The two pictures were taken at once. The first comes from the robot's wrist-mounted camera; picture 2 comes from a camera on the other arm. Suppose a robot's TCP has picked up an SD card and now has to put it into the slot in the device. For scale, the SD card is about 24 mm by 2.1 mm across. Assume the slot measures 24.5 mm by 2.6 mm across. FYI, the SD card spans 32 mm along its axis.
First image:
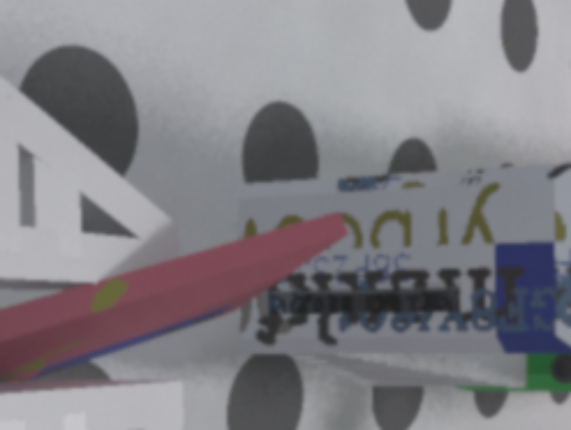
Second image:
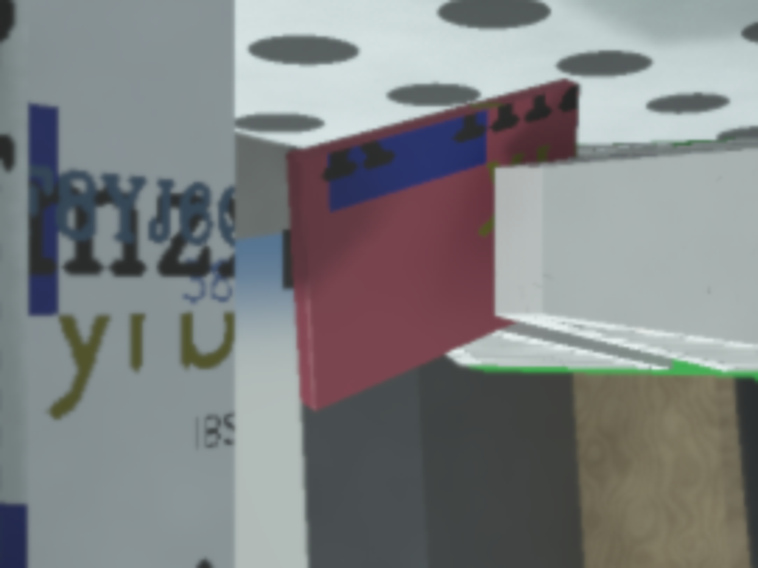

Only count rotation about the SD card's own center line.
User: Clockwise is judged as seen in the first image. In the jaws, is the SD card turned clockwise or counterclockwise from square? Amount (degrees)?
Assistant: 16 deg counterclockwise
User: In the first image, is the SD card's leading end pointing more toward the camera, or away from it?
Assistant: Away
